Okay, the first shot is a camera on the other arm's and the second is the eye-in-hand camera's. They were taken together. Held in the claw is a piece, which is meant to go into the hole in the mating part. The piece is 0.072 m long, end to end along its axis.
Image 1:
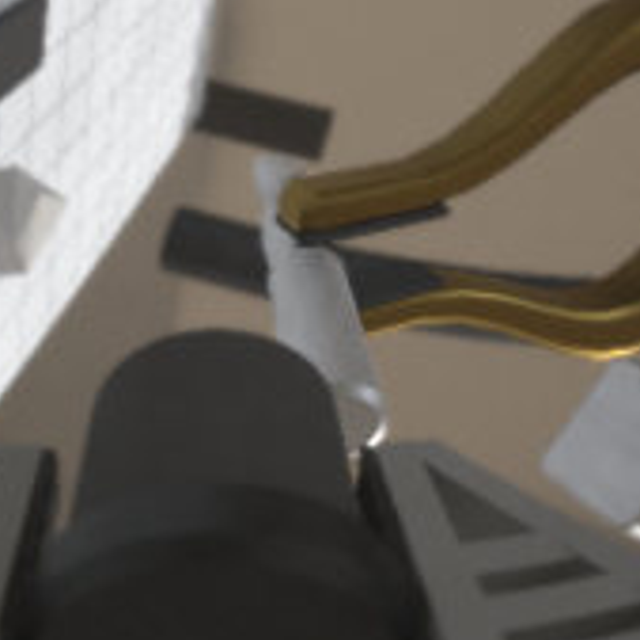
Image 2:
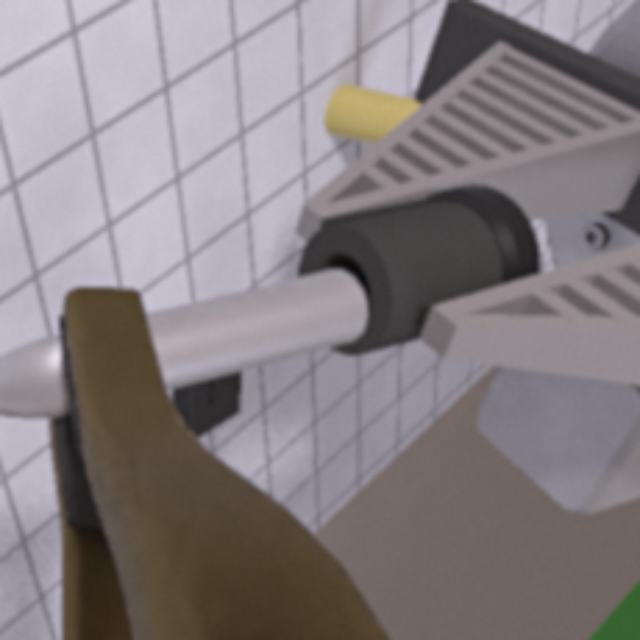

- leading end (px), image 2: (345, 304)
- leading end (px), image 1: (339, 427)
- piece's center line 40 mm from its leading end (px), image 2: (58, 375)

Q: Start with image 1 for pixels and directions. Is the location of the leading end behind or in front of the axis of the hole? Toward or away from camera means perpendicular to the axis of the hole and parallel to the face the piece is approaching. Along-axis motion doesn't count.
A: behind

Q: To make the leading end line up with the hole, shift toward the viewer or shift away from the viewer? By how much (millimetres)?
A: toward, 9.5 mm
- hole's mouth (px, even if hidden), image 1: (214, 430)

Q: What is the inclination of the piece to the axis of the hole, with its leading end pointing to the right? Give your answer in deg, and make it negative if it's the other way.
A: 0
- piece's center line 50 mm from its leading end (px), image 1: (294, 222)
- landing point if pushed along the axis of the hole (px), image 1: (355, 502)
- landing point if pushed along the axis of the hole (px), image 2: (417, 287)
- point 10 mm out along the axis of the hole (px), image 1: (214, 365)
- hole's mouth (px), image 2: (342, 290)
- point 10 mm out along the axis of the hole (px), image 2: (283, 305)
